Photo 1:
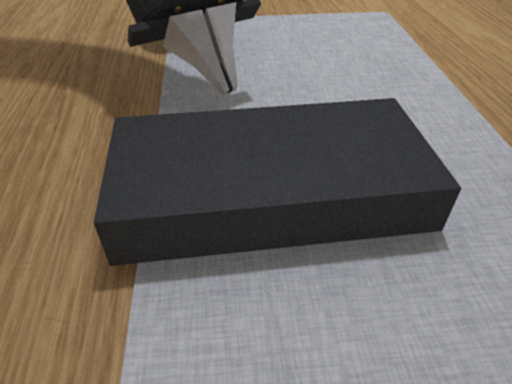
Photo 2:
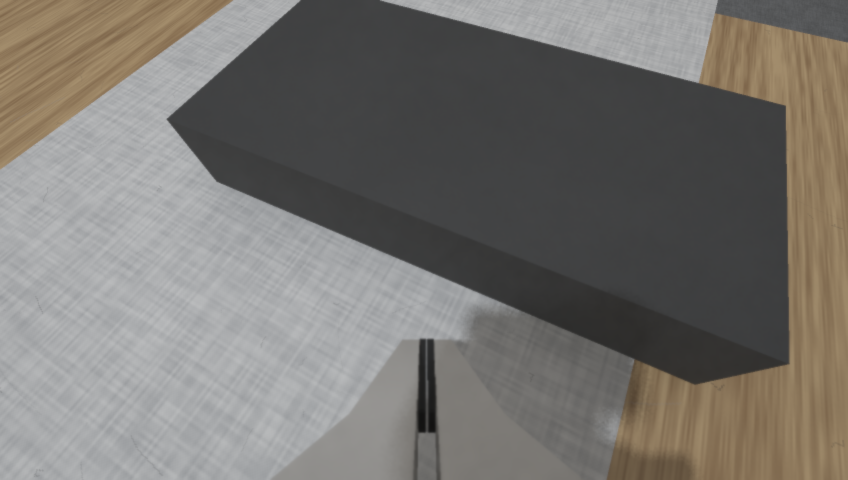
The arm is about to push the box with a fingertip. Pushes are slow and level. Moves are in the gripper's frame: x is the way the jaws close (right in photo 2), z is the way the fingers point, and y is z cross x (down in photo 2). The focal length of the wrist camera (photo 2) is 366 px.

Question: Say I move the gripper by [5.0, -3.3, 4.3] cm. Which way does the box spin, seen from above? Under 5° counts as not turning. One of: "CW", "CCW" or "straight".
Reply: CCW

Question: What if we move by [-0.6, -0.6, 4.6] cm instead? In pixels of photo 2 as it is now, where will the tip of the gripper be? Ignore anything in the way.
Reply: [409, 250]

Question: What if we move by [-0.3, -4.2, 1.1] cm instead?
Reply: [414, 168]

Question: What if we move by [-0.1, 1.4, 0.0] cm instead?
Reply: [424, 391]

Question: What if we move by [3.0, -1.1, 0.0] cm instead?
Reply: [553, 311]

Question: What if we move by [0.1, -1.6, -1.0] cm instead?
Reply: [430, 315]
